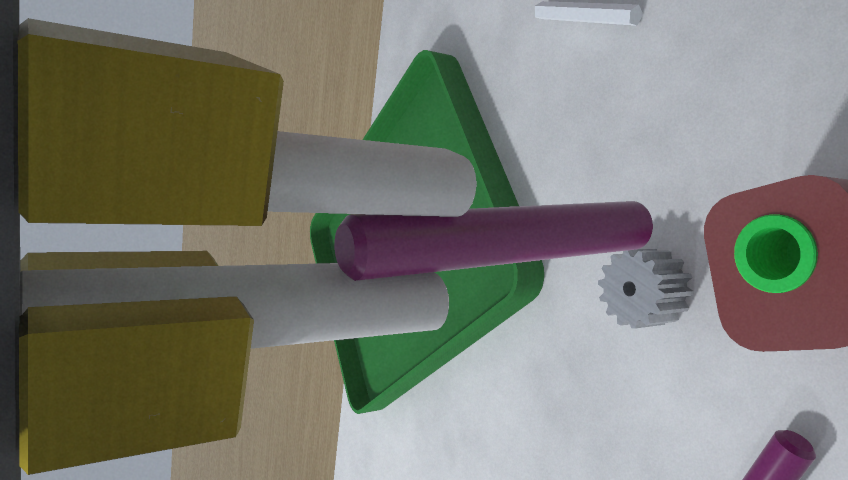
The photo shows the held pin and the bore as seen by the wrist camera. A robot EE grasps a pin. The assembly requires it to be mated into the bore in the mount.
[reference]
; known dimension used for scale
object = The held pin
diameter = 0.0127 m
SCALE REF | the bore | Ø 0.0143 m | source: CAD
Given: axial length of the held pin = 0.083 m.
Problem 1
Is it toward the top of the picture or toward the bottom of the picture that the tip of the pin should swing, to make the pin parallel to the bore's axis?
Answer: down

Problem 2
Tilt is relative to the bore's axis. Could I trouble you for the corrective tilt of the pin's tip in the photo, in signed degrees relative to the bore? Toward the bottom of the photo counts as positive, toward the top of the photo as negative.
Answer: +3.8°

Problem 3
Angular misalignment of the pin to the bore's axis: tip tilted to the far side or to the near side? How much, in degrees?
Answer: near side, 2.0 deg

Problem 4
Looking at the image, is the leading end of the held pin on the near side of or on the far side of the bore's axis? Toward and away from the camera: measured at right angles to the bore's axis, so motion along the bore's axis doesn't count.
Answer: far side

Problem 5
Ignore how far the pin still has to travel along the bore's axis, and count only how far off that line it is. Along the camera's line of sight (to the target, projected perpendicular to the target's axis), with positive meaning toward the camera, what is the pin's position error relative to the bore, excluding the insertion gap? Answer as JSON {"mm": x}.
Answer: {"mm": -17}

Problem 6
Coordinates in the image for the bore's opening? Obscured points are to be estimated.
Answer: (772, 253)

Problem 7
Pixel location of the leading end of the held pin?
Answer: (636, 225)

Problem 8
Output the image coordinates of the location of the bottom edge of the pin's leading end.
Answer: (637, 242)

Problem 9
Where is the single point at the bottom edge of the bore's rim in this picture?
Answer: (772, 279)

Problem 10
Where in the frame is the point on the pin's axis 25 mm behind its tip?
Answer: (567, 230)

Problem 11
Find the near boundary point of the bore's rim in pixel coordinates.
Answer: (800, 254)

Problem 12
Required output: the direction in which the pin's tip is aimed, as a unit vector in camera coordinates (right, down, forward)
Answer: [0.85, -0.07, 0.52]

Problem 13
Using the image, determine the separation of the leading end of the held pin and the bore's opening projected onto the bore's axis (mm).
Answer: 35 mm

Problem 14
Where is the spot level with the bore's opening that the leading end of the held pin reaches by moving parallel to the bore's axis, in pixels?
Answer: (712, 226)

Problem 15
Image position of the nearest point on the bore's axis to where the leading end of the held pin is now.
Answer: (697, 255)
